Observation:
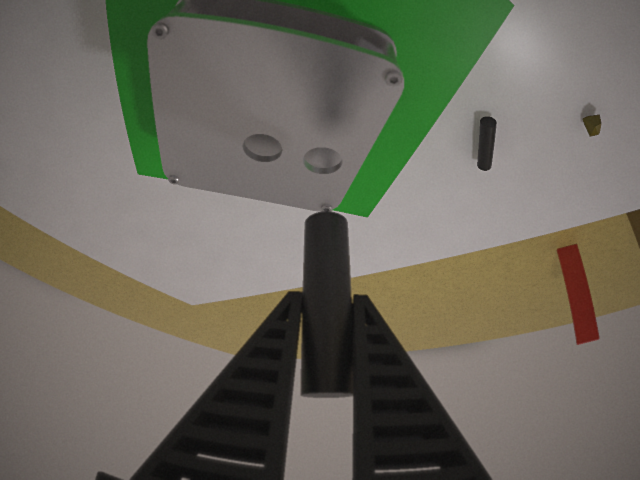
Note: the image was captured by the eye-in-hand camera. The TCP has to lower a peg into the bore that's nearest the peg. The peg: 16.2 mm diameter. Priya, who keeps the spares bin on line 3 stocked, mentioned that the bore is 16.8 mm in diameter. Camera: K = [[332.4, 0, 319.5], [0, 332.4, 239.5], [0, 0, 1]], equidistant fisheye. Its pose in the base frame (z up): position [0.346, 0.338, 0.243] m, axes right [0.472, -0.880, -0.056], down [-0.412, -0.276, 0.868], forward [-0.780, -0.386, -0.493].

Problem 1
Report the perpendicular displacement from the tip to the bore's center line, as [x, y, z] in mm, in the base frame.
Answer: [-0.6, 3.0, 0.0]

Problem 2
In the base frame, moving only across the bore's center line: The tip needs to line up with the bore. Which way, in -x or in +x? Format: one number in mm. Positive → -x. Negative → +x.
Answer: 1

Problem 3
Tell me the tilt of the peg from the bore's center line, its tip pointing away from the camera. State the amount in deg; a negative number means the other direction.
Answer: 3

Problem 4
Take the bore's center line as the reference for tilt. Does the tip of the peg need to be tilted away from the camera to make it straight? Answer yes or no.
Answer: no

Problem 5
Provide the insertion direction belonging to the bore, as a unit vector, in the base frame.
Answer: [0.00, 0.00, -1.00]

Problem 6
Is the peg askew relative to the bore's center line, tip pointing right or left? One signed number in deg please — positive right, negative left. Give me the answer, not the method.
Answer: -3

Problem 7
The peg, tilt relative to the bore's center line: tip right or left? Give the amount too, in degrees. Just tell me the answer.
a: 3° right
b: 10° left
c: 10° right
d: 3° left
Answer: d

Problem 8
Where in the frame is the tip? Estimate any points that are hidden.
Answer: (326, 224)

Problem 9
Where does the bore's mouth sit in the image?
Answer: (322, 161)

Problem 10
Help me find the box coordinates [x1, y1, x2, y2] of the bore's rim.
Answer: [303, 147, 342, 174]

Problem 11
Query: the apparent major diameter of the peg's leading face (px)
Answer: 43 px

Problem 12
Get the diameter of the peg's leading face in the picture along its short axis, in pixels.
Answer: 25 px

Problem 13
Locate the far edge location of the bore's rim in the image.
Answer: (322, 174)

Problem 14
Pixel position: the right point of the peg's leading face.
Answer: (347, 224)

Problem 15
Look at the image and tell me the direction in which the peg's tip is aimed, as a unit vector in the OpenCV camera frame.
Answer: [0.00, -0.84, 0.54]

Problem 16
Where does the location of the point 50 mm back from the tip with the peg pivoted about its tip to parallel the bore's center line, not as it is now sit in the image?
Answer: (318, 360)

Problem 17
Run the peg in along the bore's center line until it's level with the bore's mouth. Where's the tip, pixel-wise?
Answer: (329, 163)
